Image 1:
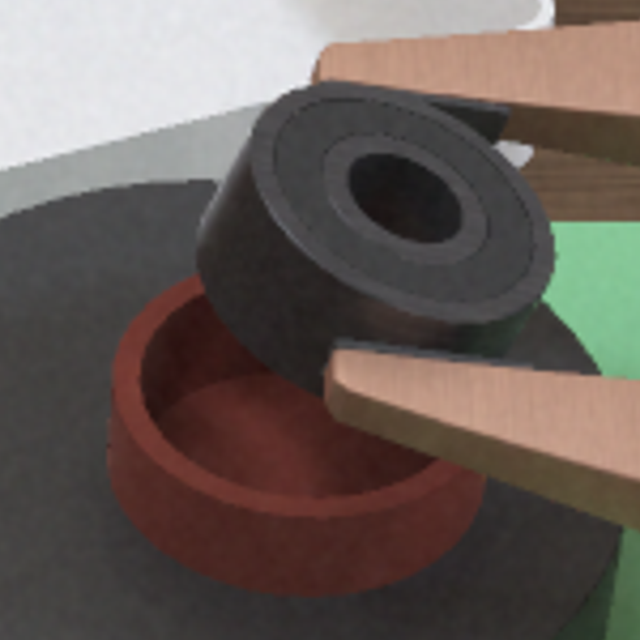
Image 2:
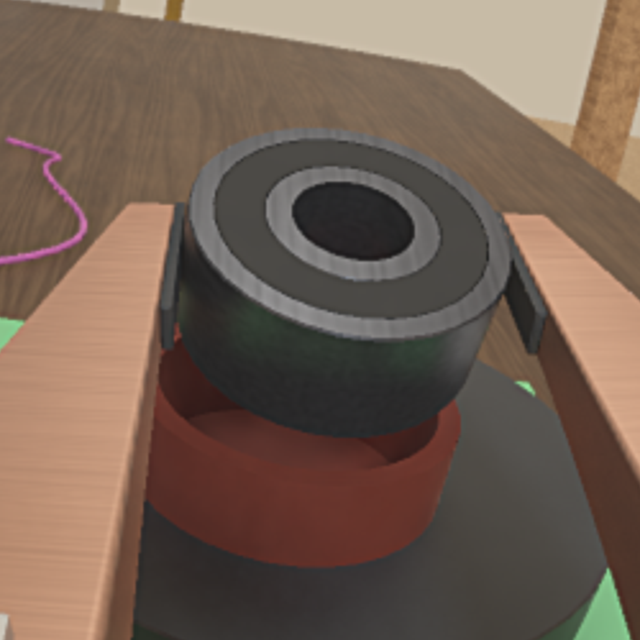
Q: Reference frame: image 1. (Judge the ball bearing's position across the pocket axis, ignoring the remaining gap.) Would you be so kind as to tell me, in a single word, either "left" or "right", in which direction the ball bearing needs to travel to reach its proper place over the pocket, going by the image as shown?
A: left
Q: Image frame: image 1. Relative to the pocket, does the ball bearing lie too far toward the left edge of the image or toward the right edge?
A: It lies too far toward the right edge.
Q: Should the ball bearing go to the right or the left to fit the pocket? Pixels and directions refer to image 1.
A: It should go to the left.
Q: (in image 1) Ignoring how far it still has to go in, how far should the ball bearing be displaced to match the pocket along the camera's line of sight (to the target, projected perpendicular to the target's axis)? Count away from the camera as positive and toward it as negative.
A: -2 mm
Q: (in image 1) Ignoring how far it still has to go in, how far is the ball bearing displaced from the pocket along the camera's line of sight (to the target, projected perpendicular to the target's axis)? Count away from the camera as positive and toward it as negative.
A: +2 mm
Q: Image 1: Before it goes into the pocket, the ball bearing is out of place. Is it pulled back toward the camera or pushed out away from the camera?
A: Pushed out
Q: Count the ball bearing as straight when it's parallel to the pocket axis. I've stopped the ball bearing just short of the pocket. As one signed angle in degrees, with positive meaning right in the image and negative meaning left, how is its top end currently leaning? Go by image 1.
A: 18.8°
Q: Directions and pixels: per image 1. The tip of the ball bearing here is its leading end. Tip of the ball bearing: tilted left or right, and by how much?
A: Left by 18.8°
